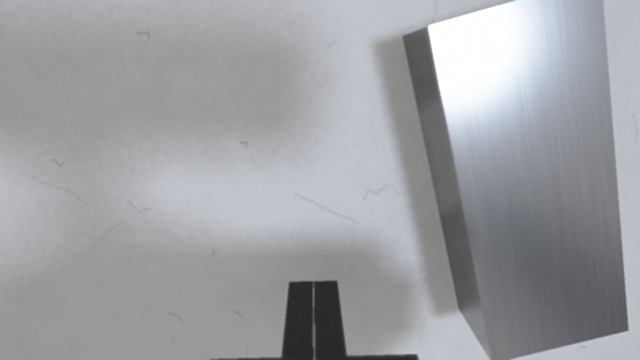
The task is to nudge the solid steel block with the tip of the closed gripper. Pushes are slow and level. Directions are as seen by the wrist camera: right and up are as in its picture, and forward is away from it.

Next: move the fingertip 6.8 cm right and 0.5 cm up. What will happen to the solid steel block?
It slides, and turns counterclockwise by about 40° (seen from above).

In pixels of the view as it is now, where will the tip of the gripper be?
(586, 275)

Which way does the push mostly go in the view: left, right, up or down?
right
